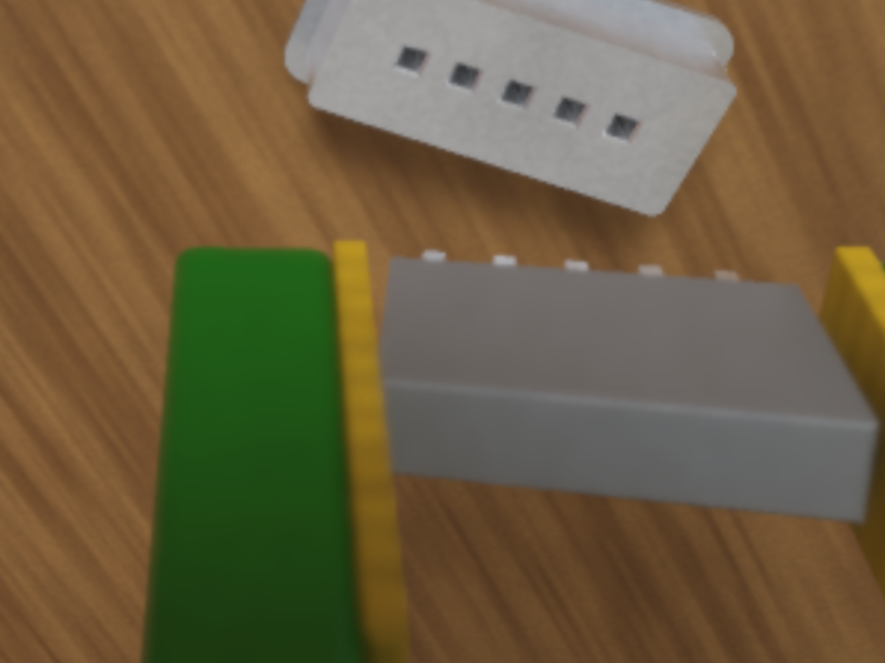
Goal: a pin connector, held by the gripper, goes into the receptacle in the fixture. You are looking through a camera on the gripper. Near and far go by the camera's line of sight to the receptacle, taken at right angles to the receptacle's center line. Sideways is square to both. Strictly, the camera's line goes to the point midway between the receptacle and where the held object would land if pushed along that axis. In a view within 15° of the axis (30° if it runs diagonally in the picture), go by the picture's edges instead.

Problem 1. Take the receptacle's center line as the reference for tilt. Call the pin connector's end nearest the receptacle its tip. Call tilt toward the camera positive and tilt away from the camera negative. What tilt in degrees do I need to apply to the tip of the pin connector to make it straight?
+15°

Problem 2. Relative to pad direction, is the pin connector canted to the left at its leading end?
No

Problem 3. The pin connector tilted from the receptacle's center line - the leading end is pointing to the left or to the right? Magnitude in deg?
Right, 2°

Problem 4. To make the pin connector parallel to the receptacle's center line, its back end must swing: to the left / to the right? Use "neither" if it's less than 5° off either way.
neither

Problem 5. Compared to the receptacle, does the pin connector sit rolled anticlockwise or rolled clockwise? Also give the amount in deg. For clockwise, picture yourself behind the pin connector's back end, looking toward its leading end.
Anticlockwise, 20°

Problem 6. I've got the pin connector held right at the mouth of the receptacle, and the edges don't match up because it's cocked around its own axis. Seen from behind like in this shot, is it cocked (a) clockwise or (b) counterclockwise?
b
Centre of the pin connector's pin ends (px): (575, 270)
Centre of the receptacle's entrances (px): (517, 95)
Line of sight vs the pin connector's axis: 21°
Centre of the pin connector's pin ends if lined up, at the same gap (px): (574, 271)
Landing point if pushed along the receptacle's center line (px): (517, 94)
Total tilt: 15°
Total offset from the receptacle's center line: 0.0 mm
